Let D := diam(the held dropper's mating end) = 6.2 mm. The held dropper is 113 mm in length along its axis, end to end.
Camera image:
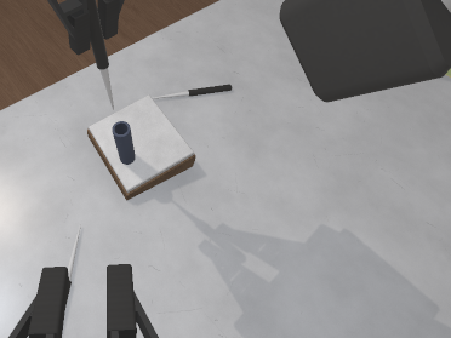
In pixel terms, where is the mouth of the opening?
(121, 128)

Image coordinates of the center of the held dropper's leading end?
(113, 109)

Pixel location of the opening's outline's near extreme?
(122, 134)

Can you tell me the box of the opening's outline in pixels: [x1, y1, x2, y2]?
[114, 123, 127, 134]

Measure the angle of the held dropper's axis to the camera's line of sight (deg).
35.4

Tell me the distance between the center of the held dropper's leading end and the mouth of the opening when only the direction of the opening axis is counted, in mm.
22.2

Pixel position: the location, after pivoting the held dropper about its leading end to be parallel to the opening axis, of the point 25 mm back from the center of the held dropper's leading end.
(109, 91)

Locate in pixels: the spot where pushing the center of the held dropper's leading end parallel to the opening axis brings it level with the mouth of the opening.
(116, 123)

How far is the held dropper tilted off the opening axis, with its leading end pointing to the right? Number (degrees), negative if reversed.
0.0

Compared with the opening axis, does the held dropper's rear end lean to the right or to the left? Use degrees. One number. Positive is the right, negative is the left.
0.0

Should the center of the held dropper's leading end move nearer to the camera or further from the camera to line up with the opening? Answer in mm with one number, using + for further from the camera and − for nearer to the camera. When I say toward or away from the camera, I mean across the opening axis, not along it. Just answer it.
-6.8
